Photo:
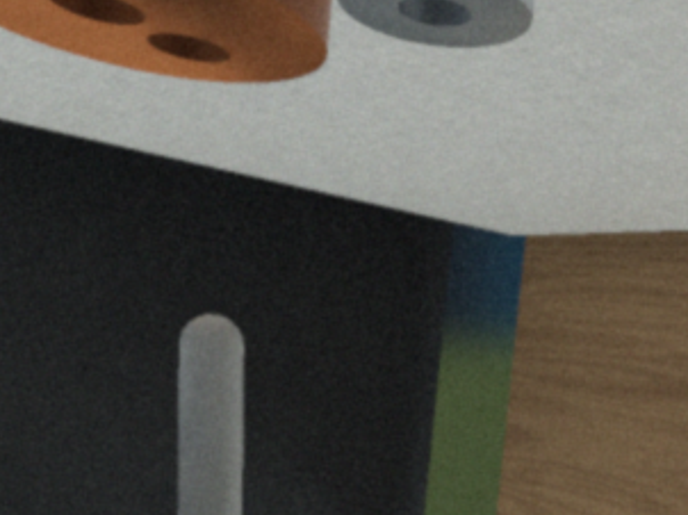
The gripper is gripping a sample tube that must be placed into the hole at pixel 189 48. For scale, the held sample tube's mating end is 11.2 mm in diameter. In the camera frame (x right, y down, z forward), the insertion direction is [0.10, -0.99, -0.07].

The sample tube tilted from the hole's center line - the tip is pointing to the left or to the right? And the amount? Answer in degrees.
left, 4 deg
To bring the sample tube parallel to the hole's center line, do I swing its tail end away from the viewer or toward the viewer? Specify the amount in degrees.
away, 4 deg
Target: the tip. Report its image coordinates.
x=212, y=315
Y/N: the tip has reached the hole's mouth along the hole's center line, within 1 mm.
no
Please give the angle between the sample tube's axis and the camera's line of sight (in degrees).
87 deg
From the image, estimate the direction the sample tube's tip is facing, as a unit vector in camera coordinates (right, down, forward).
[0.02, -1.00, -0.02]
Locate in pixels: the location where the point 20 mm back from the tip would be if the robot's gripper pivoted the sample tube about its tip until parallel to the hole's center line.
x=203, y=422
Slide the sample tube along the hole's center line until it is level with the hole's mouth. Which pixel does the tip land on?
x=231, y=76
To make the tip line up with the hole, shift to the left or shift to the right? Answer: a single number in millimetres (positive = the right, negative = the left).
-7.2
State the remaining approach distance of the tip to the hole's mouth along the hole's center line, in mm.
43.3 mm
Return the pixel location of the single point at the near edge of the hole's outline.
x=189, y=36
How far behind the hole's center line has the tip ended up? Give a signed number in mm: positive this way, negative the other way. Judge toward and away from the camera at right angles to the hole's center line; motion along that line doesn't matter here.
11.6
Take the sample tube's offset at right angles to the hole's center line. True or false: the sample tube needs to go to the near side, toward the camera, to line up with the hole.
True
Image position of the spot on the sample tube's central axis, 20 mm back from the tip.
x=211, y=423
